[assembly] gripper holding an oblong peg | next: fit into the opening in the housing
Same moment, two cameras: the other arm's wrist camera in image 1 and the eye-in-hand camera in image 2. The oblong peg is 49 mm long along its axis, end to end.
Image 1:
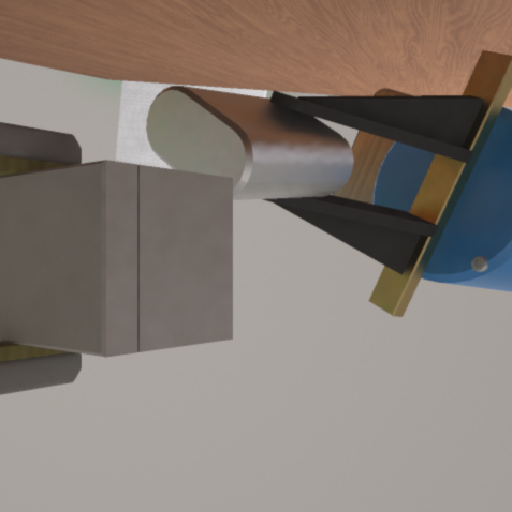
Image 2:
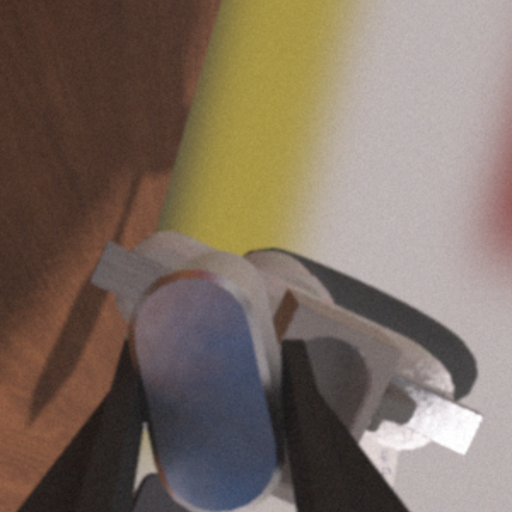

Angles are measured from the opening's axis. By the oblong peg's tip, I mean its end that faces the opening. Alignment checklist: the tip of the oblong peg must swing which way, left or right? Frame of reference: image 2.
left

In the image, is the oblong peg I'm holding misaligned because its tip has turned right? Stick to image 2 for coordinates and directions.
Yes

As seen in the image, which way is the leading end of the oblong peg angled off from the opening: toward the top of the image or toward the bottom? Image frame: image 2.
bottom

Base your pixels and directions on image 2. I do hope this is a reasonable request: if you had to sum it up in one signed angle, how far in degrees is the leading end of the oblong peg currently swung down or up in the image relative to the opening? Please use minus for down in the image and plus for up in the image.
-2°

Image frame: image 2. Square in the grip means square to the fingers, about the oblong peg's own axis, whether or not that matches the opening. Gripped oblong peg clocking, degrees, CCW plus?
+13°

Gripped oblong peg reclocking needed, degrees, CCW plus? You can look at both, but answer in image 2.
-13°

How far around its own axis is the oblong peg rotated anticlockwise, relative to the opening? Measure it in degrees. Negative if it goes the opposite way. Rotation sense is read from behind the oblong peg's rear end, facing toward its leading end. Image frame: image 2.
37

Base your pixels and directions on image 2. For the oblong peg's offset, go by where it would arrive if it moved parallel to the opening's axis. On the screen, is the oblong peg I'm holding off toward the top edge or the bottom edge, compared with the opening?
top

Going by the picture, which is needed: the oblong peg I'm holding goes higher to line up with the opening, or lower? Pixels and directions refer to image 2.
lower

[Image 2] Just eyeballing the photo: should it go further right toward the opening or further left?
It should go further right.

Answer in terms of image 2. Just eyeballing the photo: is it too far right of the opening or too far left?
It's too far left.
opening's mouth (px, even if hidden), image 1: (140, 258)
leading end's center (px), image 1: (192, 141)
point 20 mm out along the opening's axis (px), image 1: (205, 258)
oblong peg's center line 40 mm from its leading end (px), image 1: (284, 146)
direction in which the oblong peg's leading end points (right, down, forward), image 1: [-0.71, 0.09, -0.70]
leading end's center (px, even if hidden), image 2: (228, 339)
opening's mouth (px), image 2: (311, 411)
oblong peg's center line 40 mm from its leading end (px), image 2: (210, 381)
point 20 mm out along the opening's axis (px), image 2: (321, 437)
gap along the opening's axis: 31 mm
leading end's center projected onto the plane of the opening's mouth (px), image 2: (226, 314)
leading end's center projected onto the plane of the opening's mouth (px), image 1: (95, 123)

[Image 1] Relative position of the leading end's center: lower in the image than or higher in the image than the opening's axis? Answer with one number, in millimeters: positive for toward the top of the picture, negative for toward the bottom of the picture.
26

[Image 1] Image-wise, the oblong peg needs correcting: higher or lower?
Lower
